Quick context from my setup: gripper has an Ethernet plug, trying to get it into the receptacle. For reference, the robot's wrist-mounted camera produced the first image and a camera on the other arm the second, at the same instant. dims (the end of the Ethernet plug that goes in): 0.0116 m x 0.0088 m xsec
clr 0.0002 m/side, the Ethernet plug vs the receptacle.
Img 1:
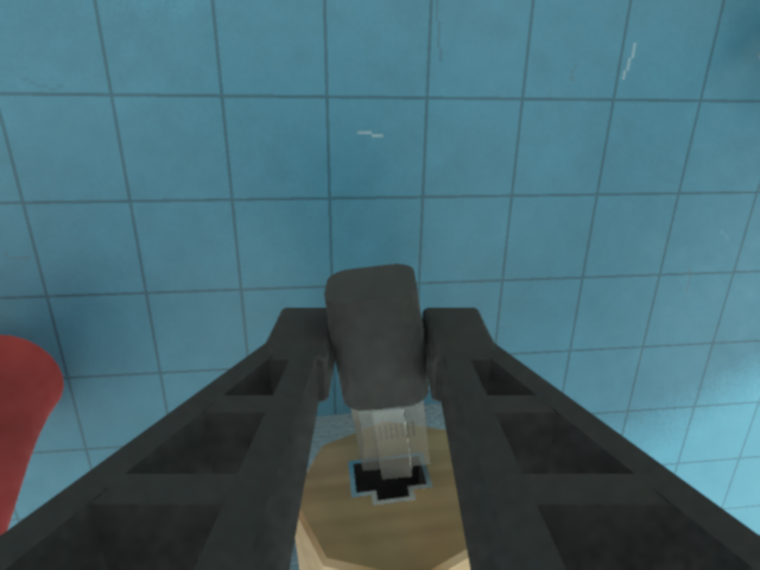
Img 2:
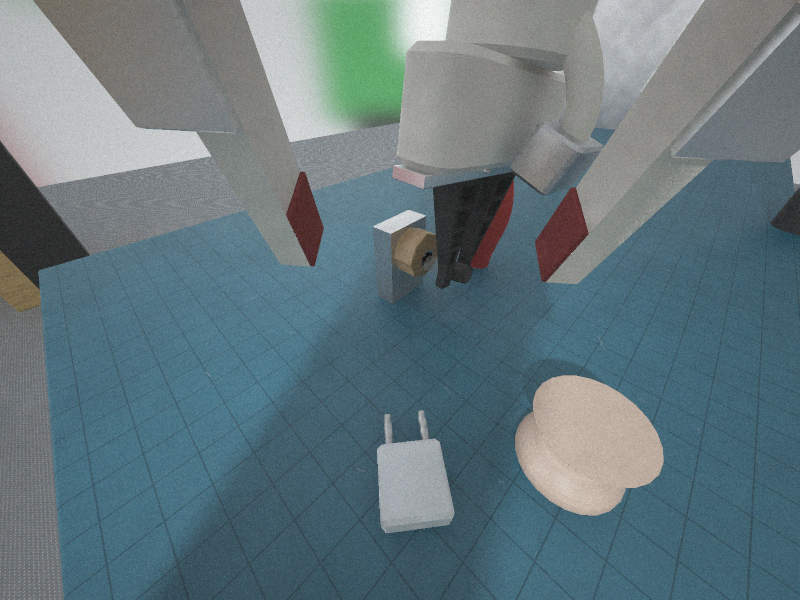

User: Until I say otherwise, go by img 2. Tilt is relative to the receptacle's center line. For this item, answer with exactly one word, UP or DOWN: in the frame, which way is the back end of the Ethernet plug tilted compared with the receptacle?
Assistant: UP
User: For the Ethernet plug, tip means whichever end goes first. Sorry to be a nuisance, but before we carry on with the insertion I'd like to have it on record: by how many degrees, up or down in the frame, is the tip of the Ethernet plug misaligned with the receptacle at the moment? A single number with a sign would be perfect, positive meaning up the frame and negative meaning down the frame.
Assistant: -7°
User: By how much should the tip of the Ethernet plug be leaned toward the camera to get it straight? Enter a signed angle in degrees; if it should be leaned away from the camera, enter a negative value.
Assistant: -2°
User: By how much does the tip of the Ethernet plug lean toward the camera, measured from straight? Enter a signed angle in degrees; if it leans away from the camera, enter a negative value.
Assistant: 2°
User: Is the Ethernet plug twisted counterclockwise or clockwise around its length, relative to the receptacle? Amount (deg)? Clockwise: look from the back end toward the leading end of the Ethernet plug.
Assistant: Clockwise, 7°
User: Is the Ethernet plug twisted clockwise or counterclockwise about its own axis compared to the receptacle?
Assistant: Clockwise
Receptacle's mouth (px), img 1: (388, 473)
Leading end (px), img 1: (396, 453)
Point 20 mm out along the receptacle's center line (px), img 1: (384, 374)
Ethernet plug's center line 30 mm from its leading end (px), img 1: (374, 307)
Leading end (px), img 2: (427, 263)
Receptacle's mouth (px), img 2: (427, 258)
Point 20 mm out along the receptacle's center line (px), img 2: (448, 267)
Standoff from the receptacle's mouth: 1.8 mm
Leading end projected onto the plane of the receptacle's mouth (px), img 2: (425, 262)
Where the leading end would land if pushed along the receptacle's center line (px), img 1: (396, 461)
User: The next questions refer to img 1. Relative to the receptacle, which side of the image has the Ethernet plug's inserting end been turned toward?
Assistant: Right
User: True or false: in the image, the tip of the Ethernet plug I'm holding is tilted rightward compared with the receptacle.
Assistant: True
